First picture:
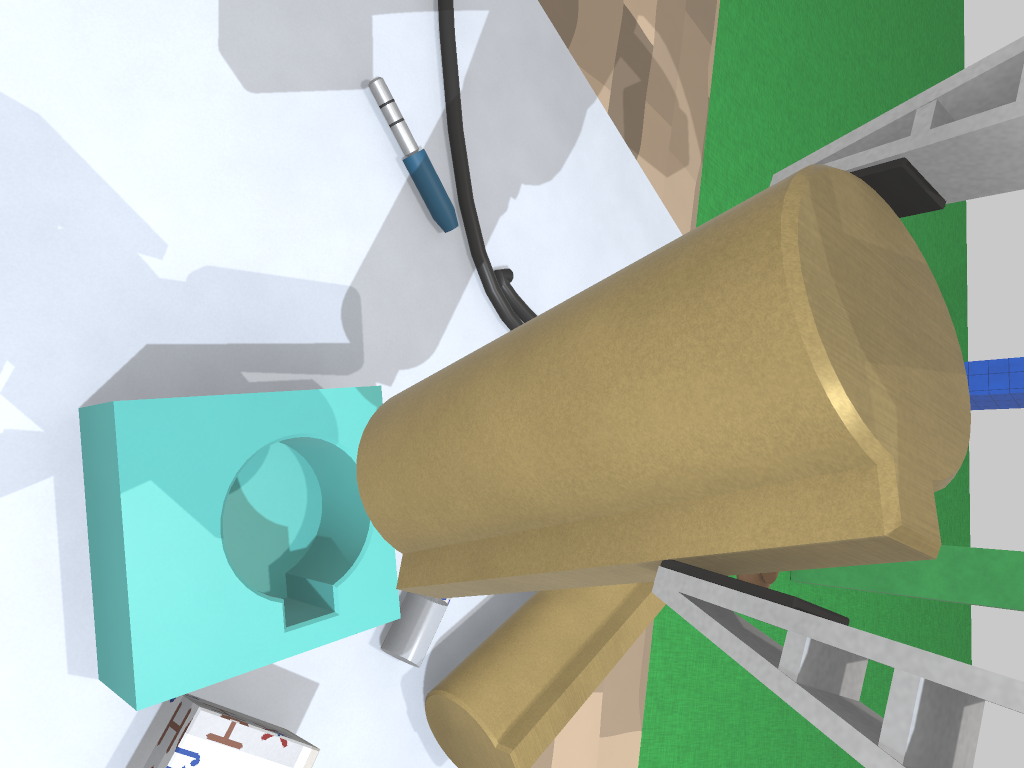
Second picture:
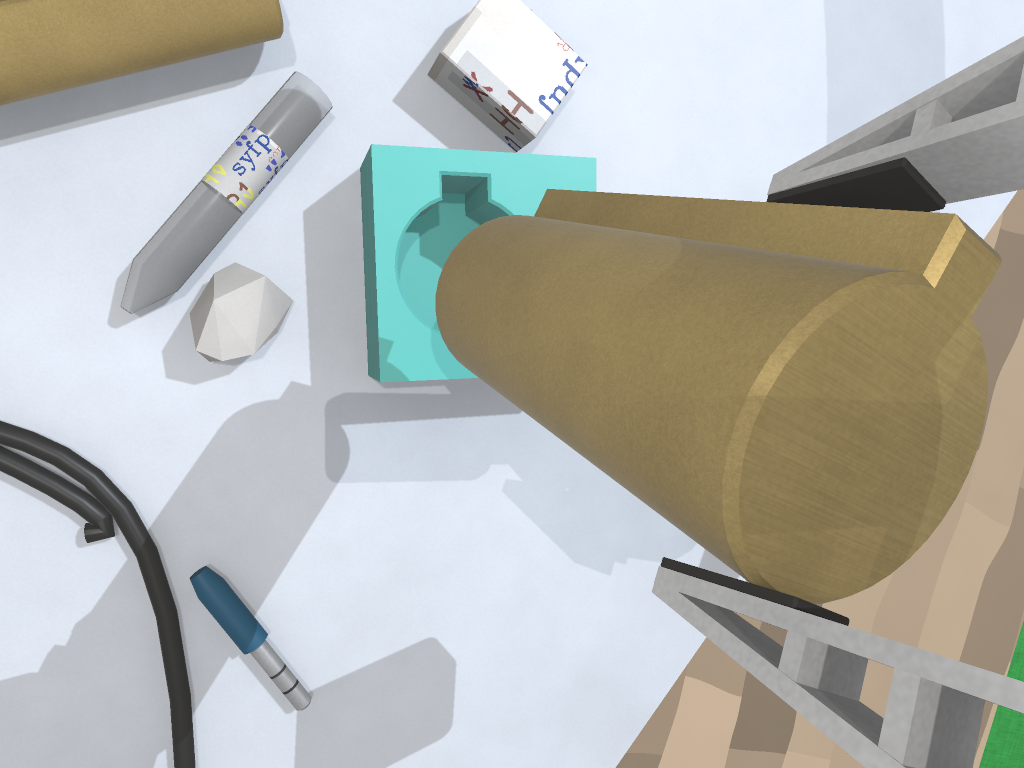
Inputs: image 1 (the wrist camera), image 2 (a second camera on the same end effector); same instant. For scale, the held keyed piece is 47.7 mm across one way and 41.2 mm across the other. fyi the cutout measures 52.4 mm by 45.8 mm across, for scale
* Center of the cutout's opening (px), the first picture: (304, 516)
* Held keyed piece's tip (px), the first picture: (436, 473)
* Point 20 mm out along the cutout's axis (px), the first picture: (341, 521)
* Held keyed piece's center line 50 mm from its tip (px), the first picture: (583, 423)
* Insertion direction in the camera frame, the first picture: [-0.70, 0.08, 0.71]
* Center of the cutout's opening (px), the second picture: (467, 267)
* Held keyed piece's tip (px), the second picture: (513, 299)
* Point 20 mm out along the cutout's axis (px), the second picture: (484, 261)
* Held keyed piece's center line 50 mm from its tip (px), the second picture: (622, 345)
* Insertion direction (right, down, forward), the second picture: [-0.31, -0.08, 0.95]
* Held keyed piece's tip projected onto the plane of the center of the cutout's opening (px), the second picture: (457, 307)
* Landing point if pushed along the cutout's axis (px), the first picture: (312, 470)

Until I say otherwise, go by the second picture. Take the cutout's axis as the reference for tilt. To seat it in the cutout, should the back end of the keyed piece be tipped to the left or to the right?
left

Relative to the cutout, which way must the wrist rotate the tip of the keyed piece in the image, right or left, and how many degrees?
Right, 5 degrees

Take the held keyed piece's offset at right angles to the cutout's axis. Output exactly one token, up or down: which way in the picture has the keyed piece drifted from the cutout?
down

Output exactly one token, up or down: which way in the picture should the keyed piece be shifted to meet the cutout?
up

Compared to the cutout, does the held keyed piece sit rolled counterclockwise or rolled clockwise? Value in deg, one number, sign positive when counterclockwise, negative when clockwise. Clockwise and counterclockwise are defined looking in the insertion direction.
-25

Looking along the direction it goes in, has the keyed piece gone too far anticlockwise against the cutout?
No

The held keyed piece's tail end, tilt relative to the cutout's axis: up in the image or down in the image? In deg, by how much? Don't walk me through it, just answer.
Down, 12°

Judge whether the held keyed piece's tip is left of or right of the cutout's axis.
Left

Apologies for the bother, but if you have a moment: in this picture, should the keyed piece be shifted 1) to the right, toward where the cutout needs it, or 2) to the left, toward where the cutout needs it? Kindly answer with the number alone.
1
